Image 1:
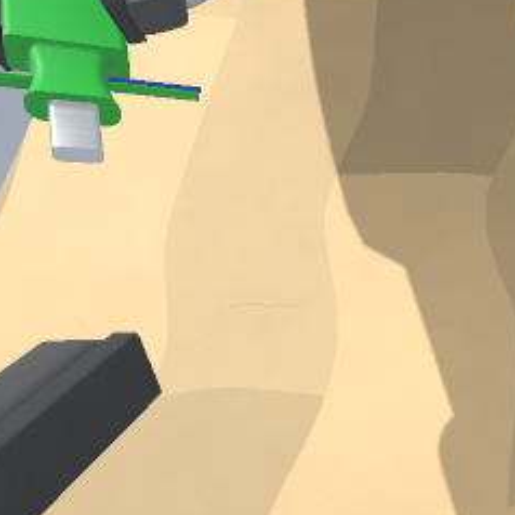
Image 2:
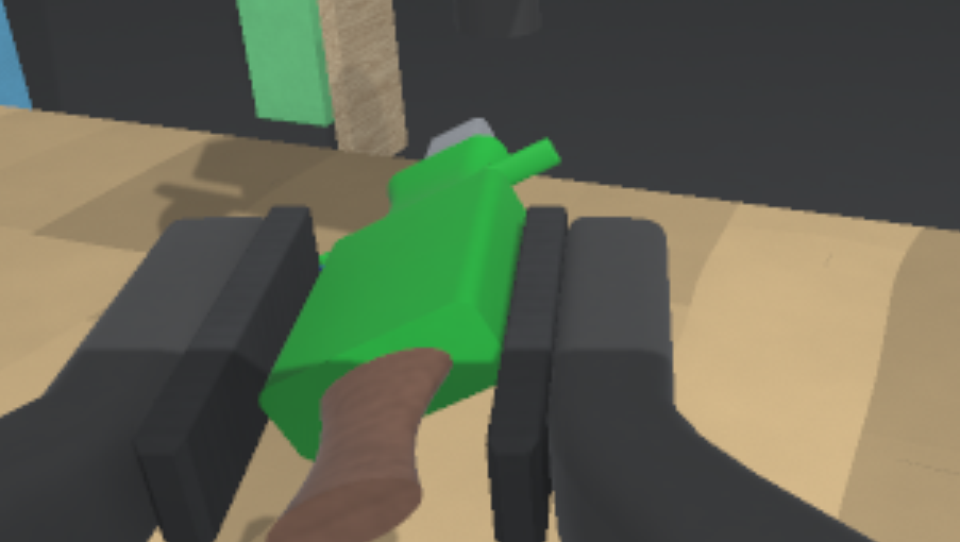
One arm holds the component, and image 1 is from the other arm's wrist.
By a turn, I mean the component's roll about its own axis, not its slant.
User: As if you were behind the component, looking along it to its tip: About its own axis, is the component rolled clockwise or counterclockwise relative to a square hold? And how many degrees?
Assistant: 26 degrees counterclockwise
